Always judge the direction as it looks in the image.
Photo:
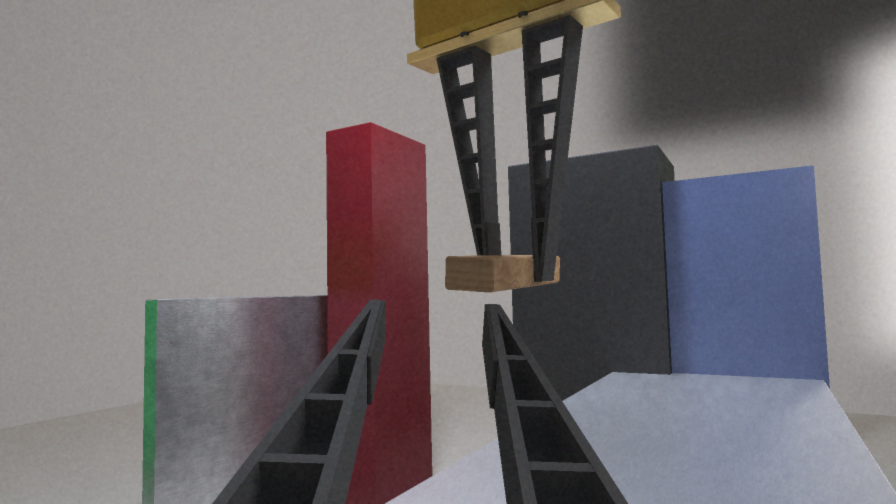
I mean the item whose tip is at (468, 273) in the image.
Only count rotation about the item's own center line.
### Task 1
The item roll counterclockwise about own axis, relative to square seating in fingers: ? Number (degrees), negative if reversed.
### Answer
-5

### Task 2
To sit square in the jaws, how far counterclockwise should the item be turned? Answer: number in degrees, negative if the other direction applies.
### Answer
5
